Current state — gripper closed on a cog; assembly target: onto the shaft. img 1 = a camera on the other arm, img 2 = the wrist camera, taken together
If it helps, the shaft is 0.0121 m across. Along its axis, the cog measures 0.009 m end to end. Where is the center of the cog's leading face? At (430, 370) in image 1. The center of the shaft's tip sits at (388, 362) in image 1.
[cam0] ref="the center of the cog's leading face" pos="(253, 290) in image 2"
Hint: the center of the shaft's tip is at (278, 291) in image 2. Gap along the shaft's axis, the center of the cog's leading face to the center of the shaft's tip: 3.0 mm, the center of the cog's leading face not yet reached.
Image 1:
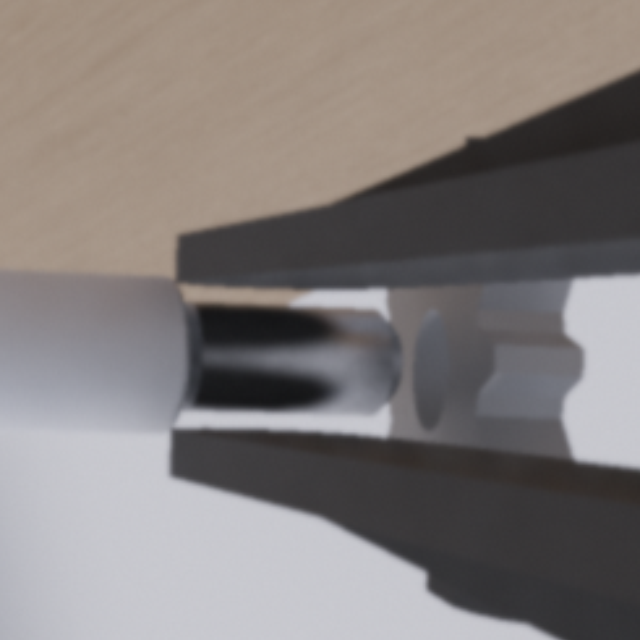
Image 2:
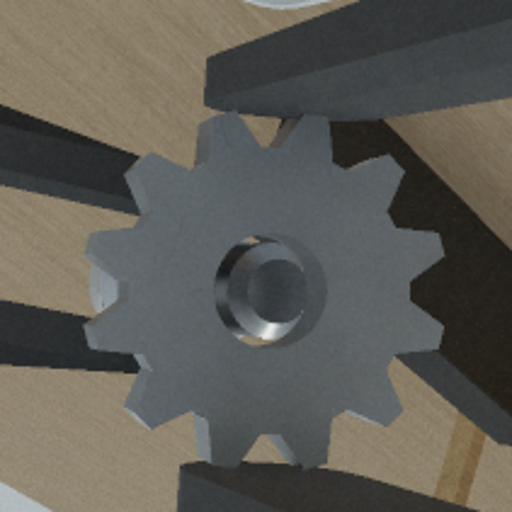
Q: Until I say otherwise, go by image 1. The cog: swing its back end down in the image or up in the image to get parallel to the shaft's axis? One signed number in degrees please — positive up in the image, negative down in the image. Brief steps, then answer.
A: Leading end at (430, 370)
10 mm back along its center line: (519, 374)
If it were straight, that would be at (514, 373)
The difference has a component of 0.6 px down in the image
At about 9.06 px/mm, that's 0.6 / 9.06 = 0.1 mm
Its back end leans asin(0.1 / 10) = 1° that way, so its leading end points up in the image
Answer: +1
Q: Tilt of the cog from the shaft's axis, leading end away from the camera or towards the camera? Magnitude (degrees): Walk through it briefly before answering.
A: Leading end at (430, 370)
10 mm back along its center line: (519, 374)
If it were straight, that would be at (514, 373)
The difference has a component of 5.9 px towards the camera
At about 4.32 px/mm, that's 5.9 / 4.32 = 1.4 mm
Its back end leans asin(1.4 / 10) = 8° that way, so its leading end points away from the camera
Answer: 8° away
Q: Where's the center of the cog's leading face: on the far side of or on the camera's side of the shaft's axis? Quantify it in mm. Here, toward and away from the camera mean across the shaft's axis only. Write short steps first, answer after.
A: Image 1: leading end at (430, 370), shaft at (388, 362)
Image 2: leading end at (253, 290), shaft at (278, 291)
Let g be the gap along the axis, d the offset away from image 1's camera, and s the offset downward in image 1
s ≈ 0.7 mm
In image 1 it looks 4.5 mm out along the axis: 0.92 g - 0.39 d = 4.5
In image 2 it looks -3.0 mm out along the axis: 0.37 g + 0.92 d - 0.13 s = -3.0
Solving: g = 3.0 mm, d = -4.4 mm
Answer: 4.4 mm to the camera's side
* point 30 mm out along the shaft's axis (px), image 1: (631, 371)
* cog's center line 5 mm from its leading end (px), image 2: (262, 290)
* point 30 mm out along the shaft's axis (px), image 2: (384, 298)
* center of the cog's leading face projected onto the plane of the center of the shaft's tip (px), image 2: (244, 290)
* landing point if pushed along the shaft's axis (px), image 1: (404, 369)
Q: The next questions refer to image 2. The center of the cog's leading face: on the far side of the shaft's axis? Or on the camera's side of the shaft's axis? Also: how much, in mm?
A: 4.5 mm to the camera's side
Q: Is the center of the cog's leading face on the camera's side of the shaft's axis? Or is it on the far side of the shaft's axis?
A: camera's side
